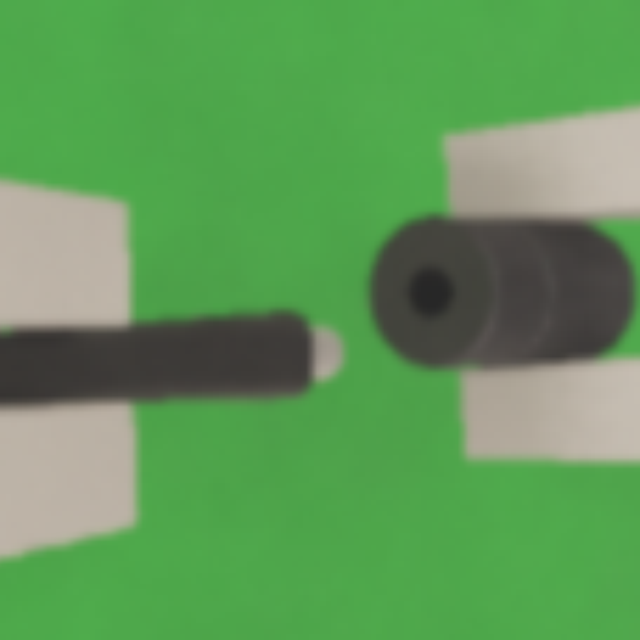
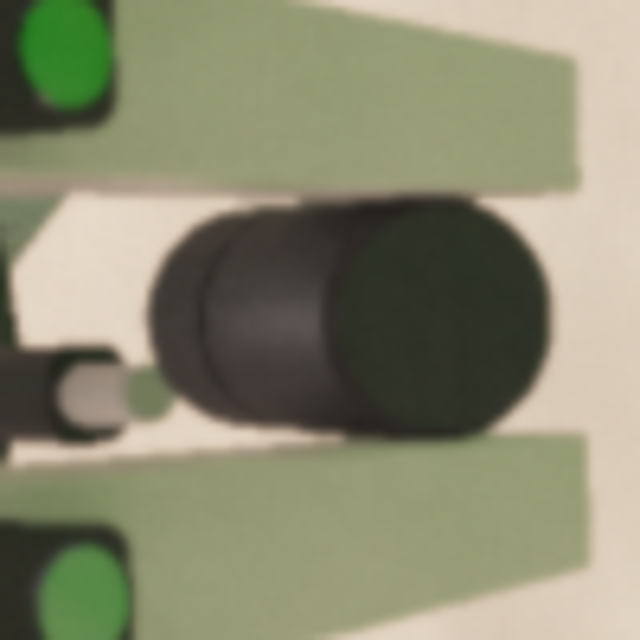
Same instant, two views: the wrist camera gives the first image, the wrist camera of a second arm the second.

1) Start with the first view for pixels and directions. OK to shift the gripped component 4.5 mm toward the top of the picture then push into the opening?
No. Swing the gripped component's back end 10.1° to the far side, pivoting on its leading end. Then make that move, and guide it straight in.
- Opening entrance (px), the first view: x=430, y=292
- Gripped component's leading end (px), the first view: x=320, y=352
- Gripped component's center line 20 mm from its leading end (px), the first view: x=194, y=359
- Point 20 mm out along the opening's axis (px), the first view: x=281, y=290
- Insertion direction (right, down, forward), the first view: [0.42, -0.01, 0.91]
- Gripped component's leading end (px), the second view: x=151, y=394
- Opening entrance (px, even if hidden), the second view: x=254, y=318
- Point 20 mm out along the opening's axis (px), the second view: x=123, y=317
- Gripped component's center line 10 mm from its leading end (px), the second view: x=63, y=394
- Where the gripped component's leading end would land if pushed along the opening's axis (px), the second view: x=255, y=400
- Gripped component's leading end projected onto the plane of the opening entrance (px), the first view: x=434, y=349

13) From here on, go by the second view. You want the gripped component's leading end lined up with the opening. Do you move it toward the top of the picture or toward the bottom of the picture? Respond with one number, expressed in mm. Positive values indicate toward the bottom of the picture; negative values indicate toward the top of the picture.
-4.5

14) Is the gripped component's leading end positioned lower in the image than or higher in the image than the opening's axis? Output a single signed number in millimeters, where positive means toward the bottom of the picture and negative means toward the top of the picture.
+4.5
